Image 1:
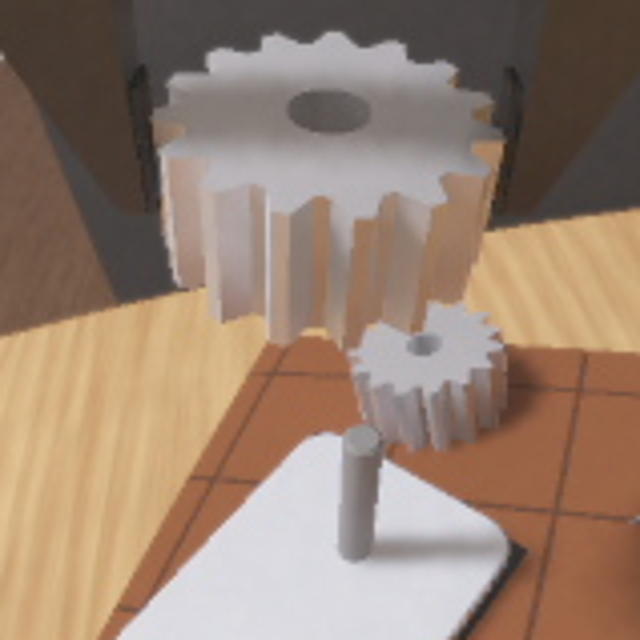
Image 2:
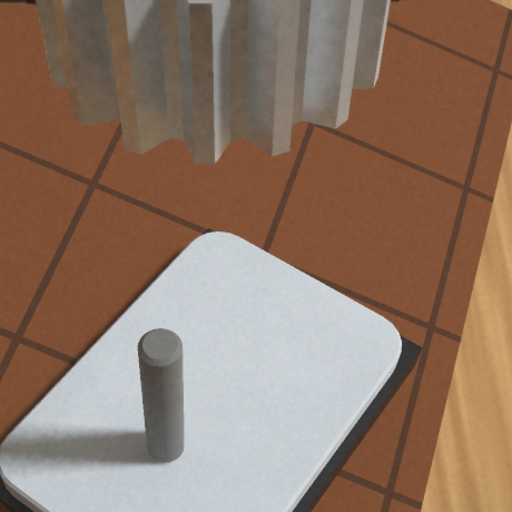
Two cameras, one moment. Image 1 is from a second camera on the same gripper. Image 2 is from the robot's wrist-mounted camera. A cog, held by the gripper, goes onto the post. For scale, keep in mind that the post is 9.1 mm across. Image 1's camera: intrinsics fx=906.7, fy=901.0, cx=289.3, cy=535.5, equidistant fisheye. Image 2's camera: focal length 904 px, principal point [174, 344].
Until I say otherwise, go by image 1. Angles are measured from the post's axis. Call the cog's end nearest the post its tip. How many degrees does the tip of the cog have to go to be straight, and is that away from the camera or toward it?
3°, toward the camera
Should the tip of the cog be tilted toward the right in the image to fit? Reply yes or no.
yes
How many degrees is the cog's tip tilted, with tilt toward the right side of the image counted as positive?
-2°
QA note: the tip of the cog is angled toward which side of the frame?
Left
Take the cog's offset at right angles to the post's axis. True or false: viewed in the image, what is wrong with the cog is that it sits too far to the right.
False
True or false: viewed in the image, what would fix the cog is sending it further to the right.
True
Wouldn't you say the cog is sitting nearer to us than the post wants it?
Yes
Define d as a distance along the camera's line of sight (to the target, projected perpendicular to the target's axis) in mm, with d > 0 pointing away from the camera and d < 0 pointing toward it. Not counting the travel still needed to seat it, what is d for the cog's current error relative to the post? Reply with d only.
-11.5
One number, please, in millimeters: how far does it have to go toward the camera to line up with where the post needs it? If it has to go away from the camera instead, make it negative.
-11.5 mm
